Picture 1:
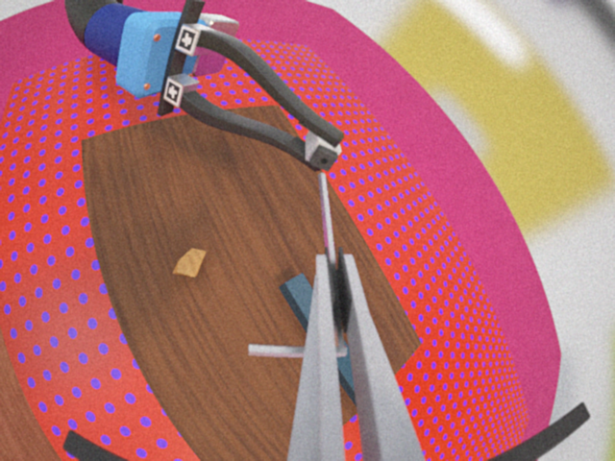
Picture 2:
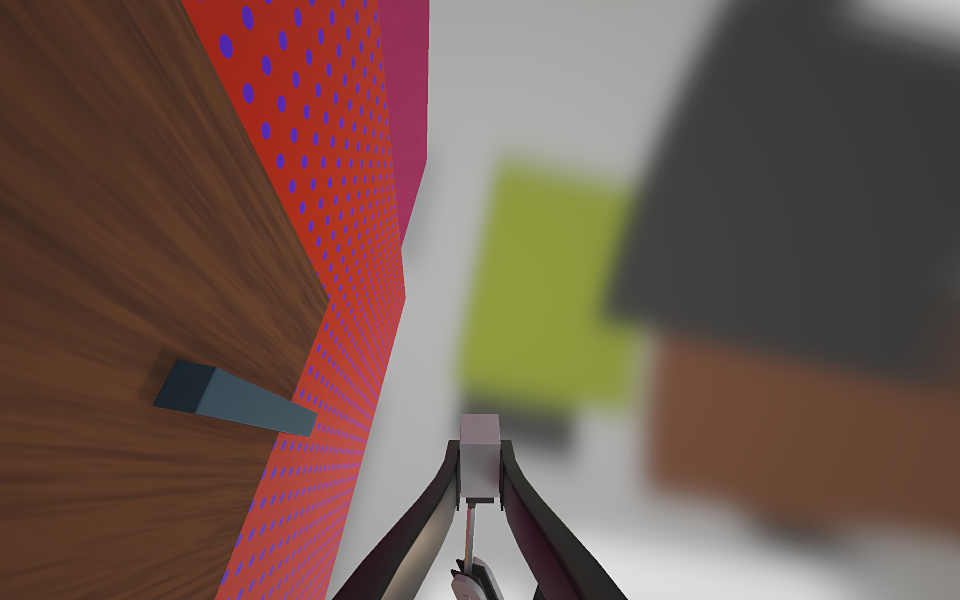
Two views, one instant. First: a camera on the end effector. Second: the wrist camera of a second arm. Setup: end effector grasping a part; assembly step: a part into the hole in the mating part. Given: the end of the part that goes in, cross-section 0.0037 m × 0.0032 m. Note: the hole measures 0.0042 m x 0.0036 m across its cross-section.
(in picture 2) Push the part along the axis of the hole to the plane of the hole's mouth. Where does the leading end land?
[471, 490]
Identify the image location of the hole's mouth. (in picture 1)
[324, 161]
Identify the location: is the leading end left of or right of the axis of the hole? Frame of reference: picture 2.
Left
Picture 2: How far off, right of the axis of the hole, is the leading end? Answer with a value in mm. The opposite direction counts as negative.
-3
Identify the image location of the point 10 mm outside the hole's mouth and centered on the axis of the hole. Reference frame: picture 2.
[480, 508]
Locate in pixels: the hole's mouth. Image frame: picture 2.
[480, 490]
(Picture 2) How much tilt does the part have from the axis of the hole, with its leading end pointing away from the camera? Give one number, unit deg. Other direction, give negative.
-3
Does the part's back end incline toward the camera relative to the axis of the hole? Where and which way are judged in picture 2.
No
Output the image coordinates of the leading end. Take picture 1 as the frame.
[321, 175]
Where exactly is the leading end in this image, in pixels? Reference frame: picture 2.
[472, 504]
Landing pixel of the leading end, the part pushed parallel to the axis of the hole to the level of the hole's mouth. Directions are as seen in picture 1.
[320, 165]
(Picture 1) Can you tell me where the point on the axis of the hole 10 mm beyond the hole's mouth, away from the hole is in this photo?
[325, 173]
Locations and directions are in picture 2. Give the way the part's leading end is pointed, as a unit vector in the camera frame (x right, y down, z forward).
[0.05, -0.88, -0.47]
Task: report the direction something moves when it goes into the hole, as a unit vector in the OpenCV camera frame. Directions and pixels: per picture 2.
[0.00, -0.91, -0.42]
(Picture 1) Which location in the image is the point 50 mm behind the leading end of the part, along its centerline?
[332, 269]
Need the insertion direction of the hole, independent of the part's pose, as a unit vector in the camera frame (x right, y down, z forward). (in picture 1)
[-0.01, -0.76, 0.65]
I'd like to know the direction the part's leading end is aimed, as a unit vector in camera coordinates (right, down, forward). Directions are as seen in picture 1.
[-0.04, -0.81, 0.59]
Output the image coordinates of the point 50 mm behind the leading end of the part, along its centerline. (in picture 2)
[467, 573]
